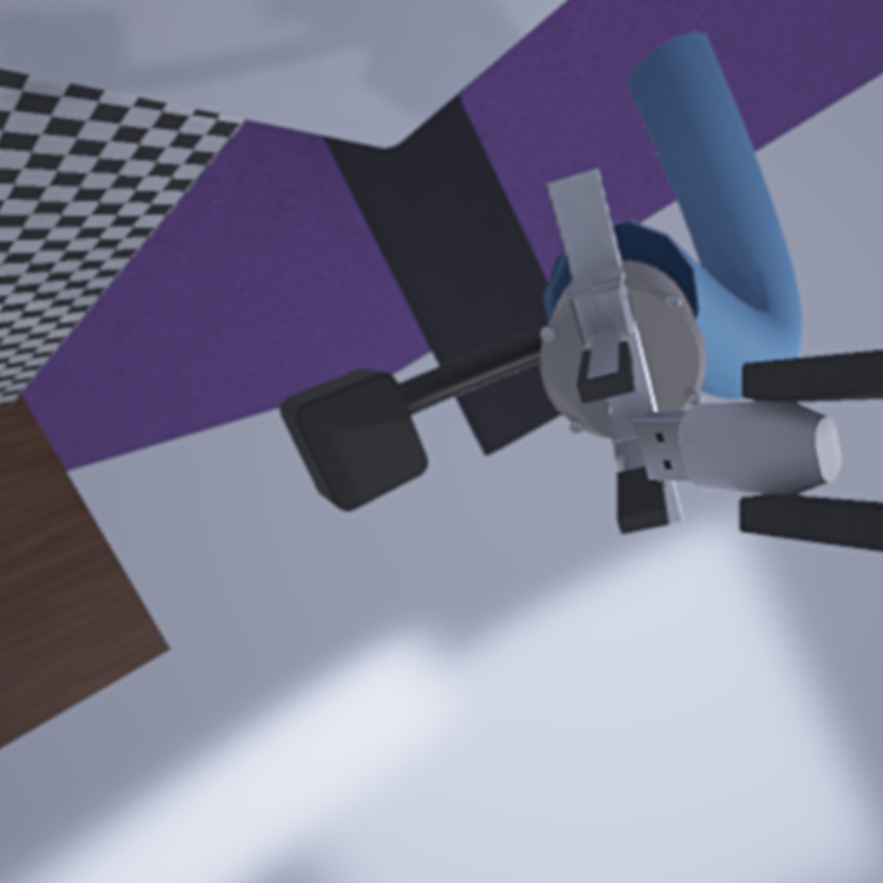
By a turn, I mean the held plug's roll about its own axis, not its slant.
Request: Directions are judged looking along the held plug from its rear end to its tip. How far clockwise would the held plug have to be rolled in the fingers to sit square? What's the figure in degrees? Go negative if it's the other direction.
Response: +25
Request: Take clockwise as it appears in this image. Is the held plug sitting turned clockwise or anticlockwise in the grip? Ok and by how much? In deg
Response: 25° anticlockwise
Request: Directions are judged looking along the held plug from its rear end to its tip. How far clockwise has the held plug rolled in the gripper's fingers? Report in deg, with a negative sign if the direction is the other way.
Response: -25
